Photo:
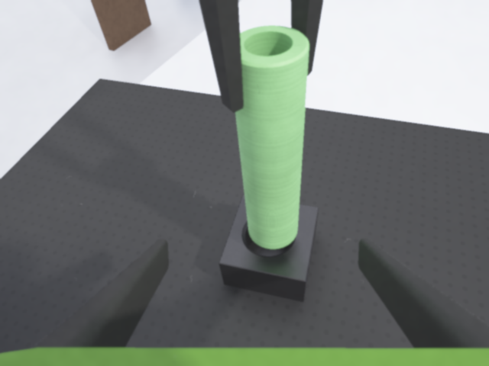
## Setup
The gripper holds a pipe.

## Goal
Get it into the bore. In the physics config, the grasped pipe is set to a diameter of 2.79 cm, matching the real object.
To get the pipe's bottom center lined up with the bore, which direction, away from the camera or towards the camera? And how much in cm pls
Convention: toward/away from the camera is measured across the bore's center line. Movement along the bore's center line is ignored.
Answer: away, 0.31 cm

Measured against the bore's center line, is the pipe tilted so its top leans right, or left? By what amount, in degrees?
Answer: 0°

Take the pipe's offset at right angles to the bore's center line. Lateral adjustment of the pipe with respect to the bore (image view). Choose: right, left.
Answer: Left

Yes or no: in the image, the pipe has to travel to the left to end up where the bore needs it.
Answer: Yes
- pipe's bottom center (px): (272, 227)
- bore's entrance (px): (268, 233)
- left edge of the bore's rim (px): (244, 234)
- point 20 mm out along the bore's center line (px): (267, 213)
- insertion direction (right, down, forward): [0.07, 0.66, 0.75]
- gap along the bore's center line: 1.05 cm
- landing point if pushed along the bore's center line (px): (273, 237)
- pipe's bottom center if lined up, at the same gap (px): (268, 223)
